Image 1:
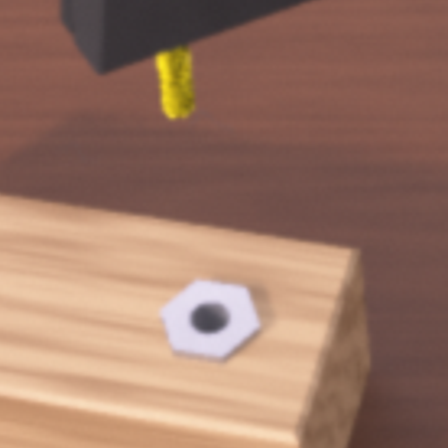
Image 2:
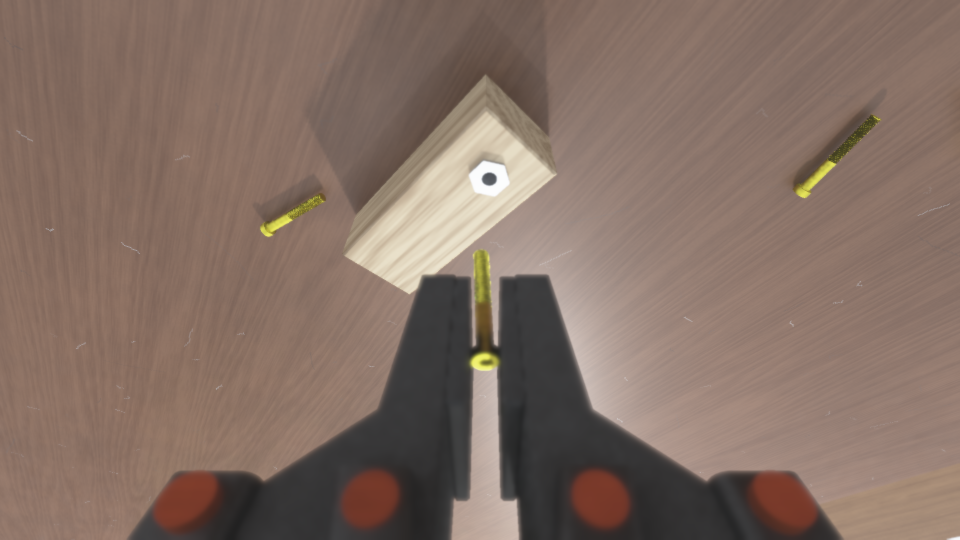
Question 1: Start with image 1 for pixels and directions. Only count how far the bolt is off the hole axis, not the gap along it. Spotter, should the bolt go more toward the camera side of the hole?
Yes
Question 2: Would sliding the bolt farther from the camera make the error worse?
Yes
